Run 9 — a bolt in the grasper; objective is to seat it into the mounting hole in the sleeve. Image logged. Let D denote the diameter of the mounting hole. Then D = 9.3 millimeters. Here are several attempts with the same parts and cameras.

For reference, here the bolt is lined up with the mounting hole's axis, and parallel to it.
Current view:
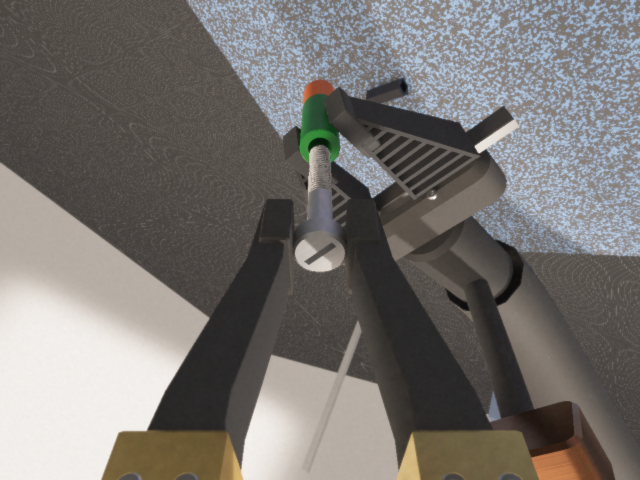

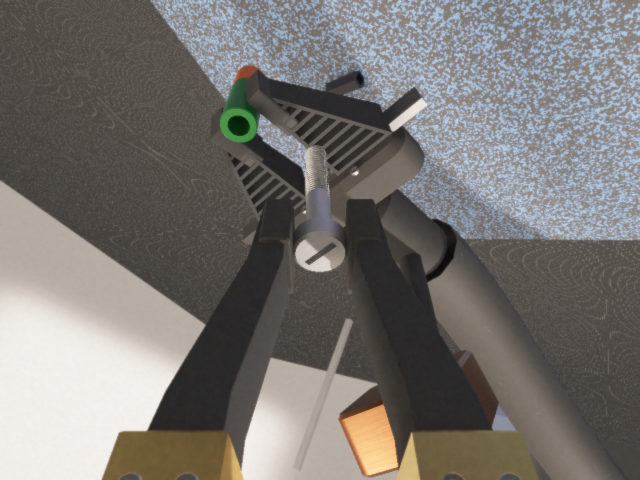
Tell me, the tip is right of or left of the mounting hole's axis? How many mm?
31.3 mm right
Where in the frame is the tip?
(315, 154)
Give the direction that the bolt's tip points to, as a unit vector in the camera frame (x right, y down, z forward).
[-0.03, -0.66, 0.75]
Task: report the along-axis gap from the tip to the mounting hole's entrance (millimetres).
23.4

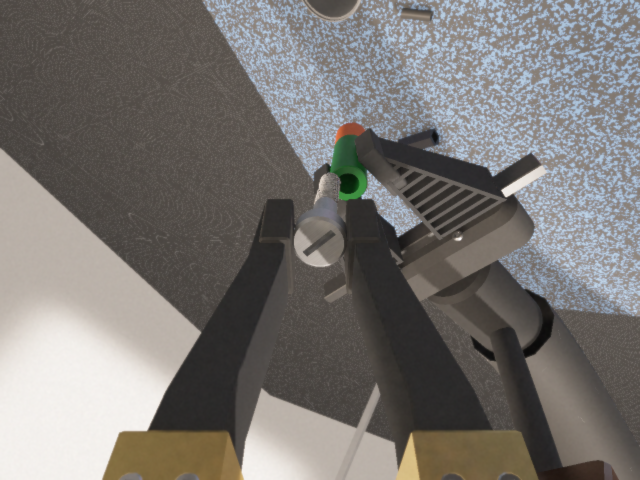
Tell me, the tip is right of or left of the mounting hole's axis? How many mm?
7.0 mm left
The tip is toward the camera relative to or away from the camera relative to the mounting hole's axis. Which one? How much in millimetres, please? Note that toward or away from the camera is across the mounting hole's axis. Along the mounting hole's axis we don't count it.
1.6 mm toward
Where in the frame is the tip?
(330, 181)
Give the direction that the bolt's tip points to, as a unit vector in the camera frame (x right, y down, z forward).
[0.08, -0.43, 0.90]
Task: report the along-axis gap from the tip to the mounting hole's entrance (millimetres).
3.3

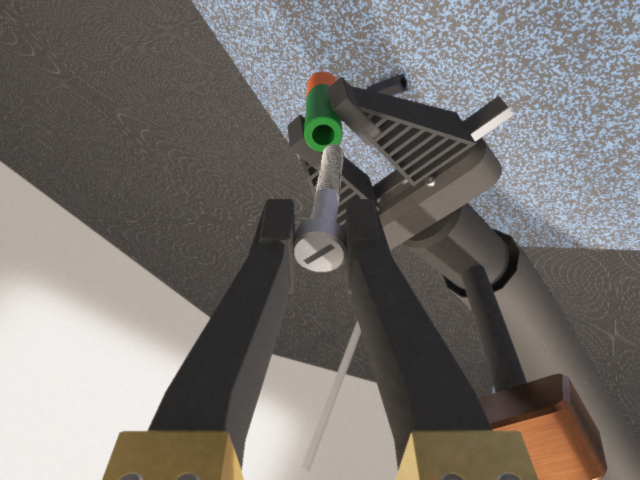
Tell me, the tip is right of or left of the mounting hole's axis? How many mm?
3.7 mm right
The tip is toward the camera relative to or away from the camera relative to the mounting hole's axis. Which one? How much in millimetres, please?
0.2 mm toward
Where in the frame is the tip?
(333, 153)
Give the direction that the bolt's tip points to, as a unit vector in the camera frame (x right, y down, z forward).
[0.10, -0.66, 0.74]
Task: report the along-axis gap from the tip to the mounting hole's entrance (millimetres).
15.3

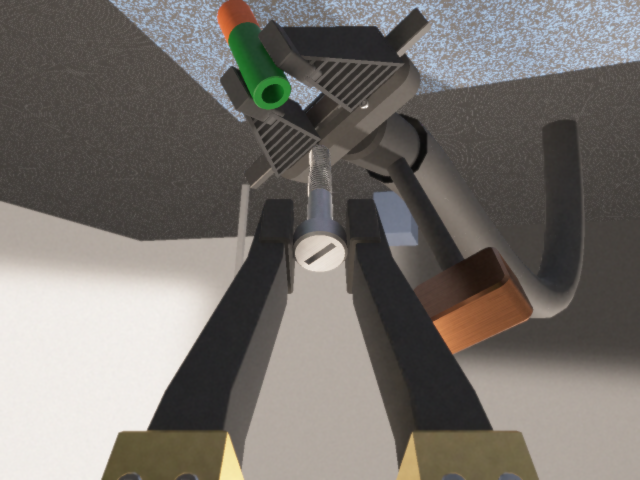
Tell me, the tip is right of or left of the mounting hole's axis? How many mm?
5.6 mm right
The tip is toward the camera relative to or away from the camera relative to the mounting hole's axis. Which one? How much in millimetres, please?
8.3 mm away
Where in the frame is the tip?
(319, 154)
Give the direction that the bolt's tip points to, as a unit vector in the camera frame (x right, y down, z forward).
[0.00, -0.66, 0.75]
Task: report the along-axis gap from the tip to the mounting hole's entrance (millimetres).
29.7

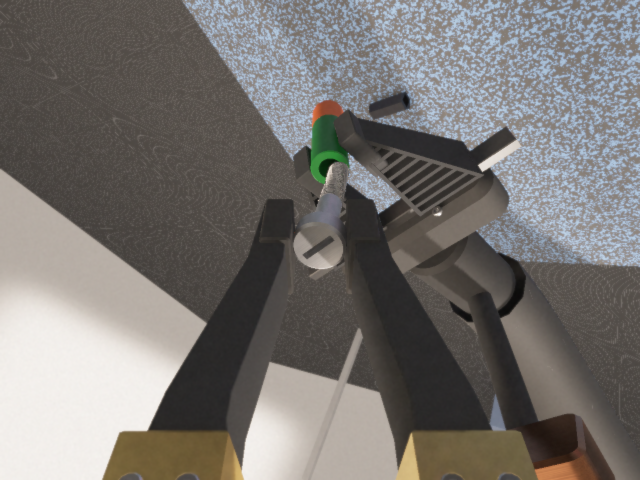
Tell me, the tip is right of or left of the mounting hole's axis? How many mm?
3.5 mm right
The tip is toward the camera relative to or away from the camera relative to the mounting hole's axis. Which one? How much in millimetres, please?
2.0 mm toward
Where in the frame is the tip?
(339, 171)
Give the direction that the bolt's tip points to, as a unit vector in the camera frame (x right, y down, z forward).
[0.15, -0.52, 0.84]
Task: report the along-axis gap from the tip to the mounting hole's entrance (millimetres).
5.6

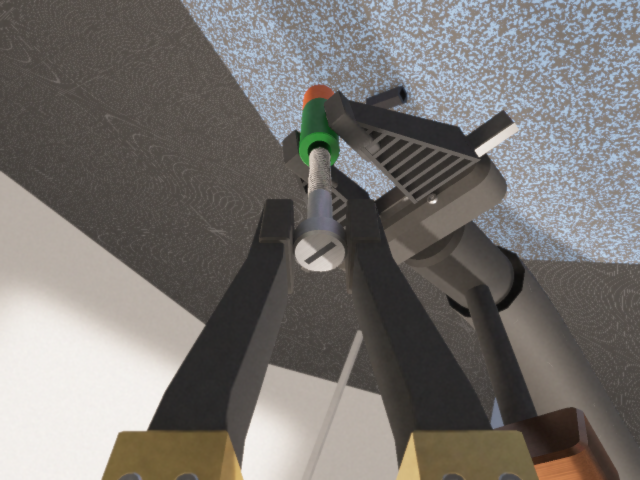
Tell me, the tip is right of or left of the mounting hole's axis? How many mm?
0.2 mm right
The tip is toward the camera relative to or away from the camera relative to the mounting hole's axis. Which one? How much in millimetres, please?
0.5 mm away
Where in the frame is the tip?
(319, 156)
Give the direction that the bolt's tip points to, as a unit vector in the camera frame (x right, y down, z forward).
[0.00, -0.64, 0.77]
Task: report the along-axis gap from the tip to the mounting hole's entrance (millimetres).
3.0

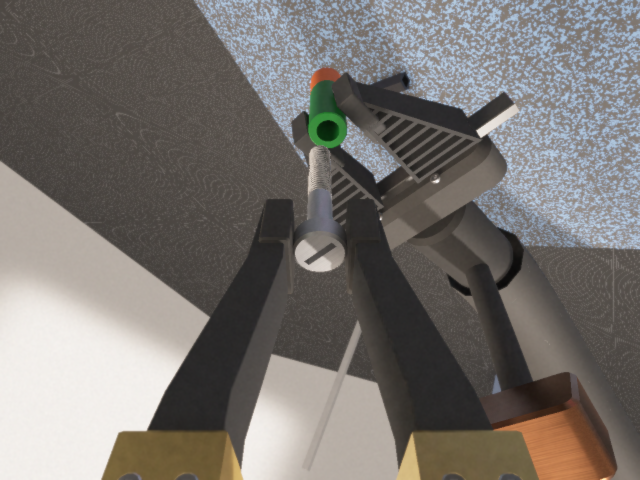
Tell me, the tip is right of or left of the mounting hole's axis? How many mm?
3.3 mm left
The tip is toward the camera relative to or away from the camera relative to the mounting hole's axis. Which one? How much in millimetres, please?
2.1 mm away
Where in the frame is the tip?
(319, 154)
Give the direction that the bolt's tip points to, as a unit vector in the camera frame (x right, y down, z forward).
[0.00, -0.66, 0.75]
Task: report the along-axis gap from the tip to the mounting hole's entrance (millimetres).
14.6
